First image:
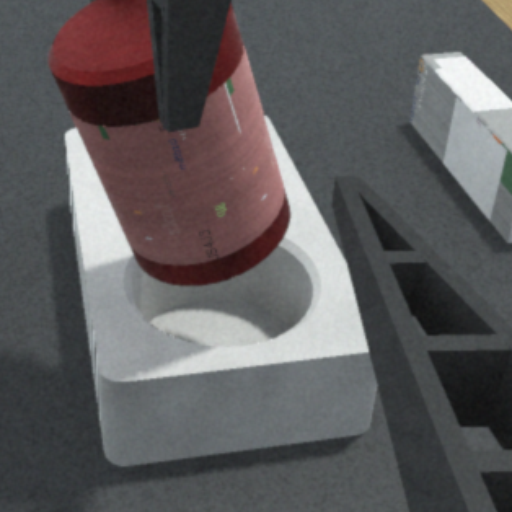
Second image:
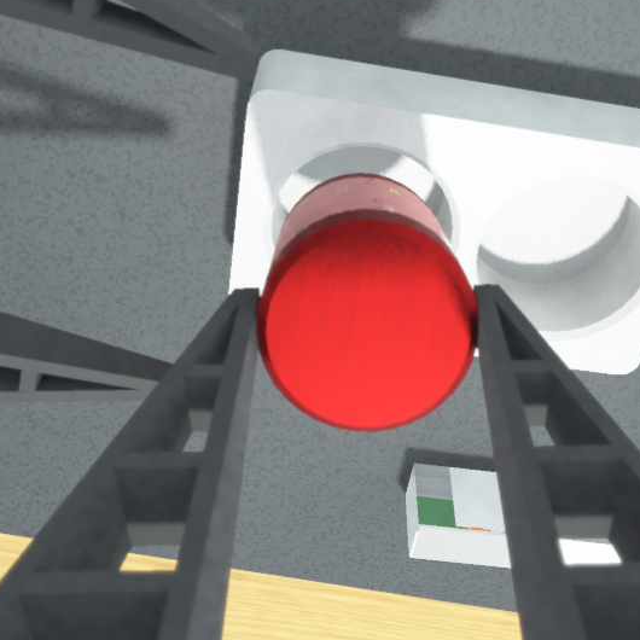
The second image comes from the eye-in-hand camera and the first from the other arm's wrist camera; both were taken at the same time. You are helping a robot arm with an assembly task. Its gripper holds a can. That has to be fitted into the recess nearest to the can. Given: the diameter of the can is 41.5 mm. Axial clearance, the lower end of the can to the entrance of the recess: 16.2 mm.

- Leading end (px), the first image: (212, 232)
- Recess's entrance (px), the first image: (221, 278)
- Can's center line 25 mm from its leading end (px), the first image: (184, 156)
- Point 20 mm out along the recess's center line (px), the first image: (224, 217)
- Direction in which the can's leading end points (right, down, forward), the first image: [0.30, 0.74, 0.60]
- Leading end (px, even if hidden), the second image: (360, 254)
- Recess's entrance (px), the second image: (361, 234)
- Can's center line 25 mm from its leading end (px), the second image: (363, 280)
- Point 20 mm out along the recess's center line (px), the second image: (362, 274)
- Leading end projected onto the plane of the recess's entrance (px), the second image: (360, 223)
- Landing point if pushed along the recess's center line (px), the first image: (210, 281)
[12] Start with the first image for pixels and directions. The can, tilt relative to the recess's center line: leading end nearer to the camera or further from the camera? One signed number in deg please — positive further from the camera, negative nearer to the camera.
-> 6
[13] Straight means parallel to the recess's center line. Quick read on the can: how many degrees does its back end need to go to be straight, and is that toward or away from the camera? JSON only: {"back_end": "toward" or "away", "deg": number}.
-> {"back_end": "away", "deg": 6}
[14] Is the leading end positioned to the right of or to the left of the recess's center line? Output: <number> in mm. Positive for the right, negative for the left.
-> -3
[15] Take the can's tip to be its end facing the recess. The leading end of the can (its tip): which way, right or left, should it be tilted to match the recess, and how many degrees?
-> Left, 17°
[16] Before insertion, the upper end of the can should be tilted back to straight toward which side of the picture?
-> Right
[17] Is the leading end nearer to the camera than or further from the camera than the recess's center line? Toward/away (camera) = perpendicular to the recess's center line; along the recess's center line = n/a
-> Nearer
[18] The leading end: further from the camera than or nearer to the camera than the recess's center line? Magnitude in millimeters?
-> Nearer, 2 mm
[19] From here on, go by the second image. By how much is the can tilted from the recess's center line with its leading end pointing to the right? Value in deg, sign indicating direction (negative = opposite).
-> -1
